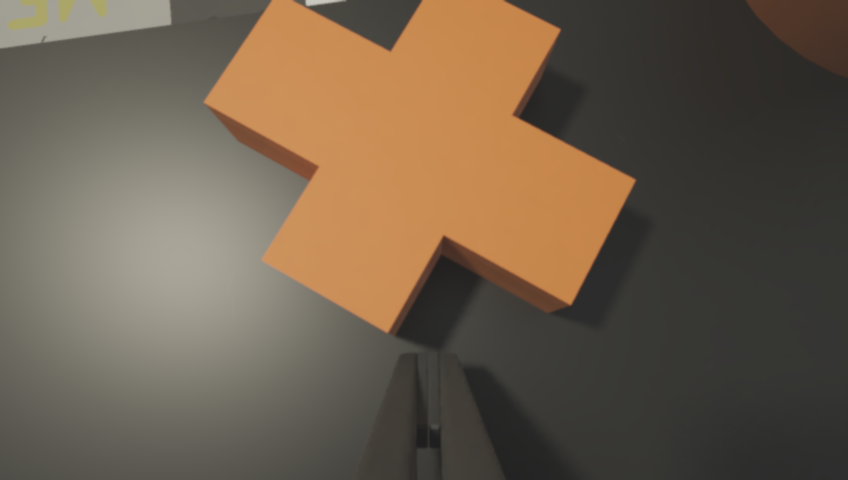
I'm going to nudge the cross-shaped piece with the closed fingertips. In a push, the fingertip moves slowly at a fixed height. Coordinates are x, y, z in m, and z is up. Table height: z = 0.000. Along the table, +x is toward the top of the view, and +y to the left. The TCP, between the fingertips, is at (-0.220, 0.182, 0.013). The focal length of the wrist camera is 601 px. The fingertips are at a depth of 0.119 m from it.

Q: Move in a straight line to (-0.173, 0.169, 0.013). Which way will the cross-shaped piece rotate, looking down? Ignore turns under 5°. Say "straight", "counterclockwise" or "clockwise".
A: counterclockwise
